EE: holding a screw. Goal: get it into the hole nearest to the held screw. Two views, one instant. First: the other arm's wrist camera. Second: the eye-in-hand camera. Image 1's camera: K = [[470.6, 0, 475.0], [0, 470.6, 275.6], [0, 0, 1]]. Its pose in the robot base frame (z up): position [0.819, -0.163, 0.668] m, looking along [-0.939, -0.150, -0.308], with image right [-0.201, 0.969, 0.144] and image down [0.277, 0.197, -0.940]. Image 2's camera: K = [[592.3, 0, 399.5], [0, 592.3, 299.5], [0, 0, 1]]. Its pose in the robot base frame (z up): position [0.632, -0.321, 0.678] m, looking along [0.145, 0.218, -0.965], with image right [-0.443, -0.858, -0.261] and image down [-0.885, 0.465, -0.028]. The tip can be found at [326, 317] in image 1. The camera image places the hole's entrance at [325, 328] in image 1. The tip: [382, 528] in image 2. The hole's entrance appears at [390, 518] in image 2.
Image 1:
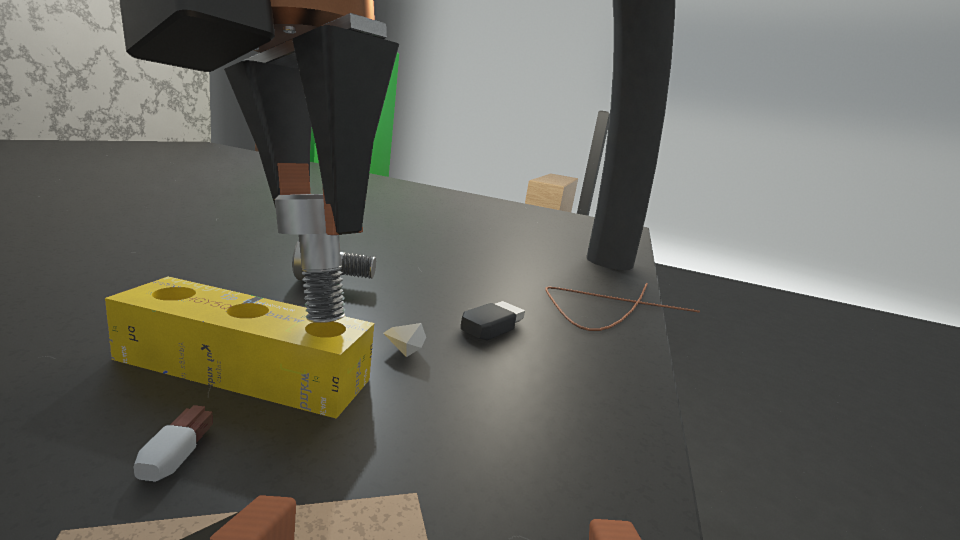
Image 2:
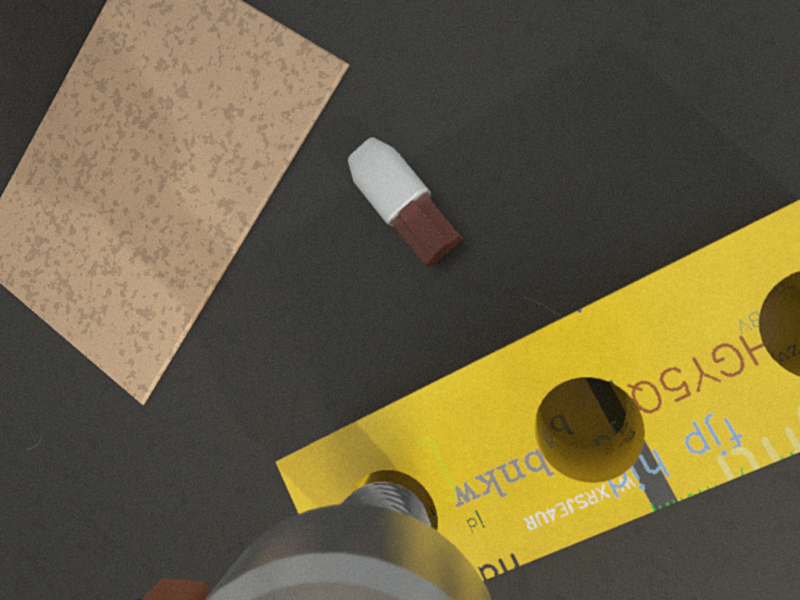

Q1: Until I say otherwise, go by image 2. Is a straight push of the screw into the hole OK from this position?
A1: No. Tilt the screw's rear end 12 degrees to the left, pivoting on its tip. Then guide it straight in.
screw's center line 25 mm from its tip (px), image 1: [322, 270]
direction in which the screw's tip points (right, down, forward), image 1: [0.02, 0.98, 0.19]
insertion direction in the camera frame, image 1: [-0.14, 0.94, 0.31]
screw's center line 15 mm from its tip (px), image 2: [375, 558]
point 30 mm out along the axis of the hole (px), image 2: [340, 578]
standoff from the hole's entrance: 6.2 mm
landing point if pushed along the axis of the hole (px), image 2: [391, 518]
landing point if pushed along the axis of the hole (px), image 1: [325, 328]
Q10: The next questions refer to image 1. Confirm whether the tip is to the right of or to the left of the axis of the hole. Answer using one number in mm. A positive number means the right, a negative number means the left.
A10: -0.1
